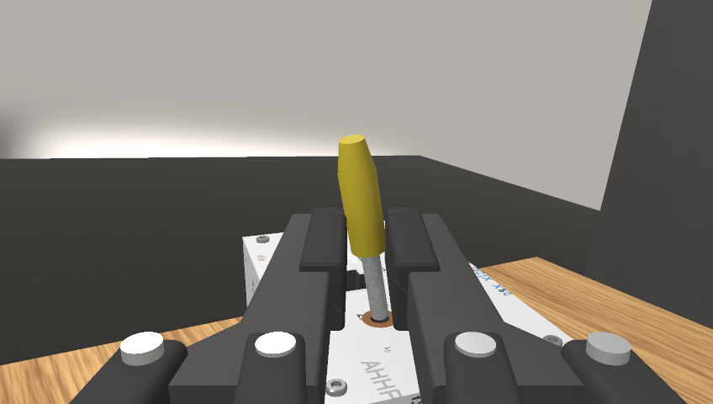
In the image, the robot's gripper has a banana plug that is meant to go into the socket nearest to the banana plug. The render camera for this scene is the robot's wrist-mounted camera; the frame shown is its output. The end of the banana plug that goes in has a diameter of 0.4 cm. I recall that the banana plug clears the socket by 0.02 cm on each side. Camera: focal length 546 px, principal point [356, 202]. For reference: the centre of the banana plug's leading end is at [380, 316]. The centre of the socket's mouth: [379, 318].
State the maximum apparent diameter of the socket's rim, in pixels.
19 px
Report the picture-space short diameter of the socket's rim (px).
10 px
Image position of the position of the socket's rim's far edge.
[379, 313]
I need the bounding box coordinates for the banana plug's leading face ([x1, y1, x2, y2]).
[374, 312, 386, 320]
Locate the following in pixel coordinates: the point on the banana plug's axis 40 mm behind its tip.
[353, 150]
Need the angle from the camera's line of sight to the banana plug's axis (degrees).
53°
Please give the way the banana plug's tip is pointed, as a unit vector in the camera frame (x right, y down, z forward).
[0.15, 0.89, 0.42]
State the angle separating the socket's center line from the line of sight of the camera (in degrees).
61°
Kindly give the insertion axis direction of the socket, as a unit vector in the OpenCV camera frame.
[0.00, 0.96, 0.30]
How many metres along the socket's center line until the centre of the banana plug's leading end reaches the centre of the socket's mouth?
0.000 m
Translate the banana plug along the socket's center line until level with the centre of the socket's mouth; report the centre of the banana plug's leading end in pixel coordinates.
[380, 318]
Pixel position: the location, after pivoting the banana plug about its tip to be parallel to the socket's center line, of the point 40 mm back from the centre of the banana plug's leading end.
[382, 141]
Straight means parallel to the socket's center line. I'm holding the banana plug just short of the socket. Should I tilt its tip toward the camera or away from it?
Toward the camera.
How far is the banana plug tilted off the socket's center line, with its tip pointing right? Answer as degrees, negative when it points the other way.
8
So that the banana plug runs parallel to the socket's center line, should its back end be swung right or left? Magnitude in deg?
right, 8°
